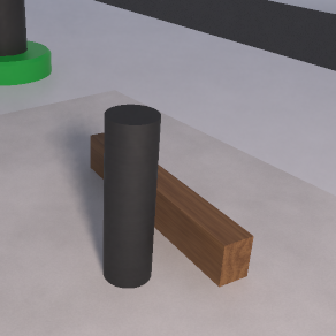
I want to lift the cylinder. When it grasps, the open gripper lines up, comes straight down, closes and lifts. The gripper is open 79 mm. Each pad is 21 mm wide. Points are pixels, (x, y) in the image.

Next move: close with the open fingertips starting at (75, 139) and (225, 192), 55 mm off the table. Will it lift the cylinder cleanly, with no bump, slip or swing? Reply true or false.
true
